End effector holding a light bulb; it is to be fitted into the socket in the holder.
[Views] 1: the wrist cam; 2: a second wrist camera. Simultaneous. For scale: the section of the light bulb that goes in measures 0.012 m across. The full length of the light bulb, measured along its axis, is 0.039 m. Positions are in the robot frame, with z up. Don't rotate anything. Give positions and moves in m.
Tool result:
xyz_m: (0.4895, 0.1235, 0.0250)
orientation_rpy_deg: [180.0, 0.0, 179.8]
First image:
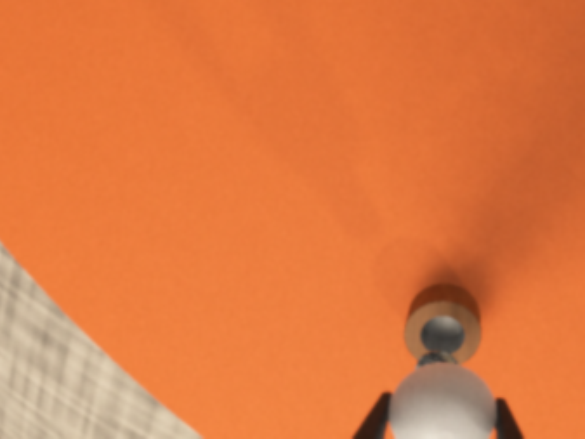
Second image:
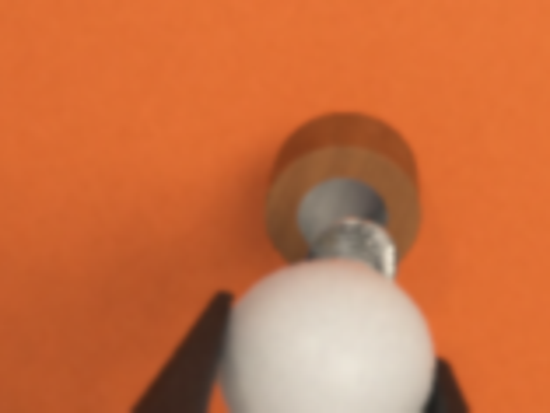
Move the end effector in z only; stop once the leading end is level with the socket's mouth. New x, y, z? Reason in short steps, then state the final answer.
Now at (0.4895, 0.1235, 0.0250)
Move by (0.0000, 0.0000, -0.0168)
x: 0.4895 + 0.0000 = 0.4895
y: 0.1235 + 0.0000 = 0.1235
z: 0.0250 - 0.0168 = 0.0082
=> (0.4895, 0.1235, 0.0082)
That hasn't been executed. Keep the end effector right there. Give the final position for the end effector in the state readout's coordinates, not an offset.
(0.4895, 0.1235, 0.0250)
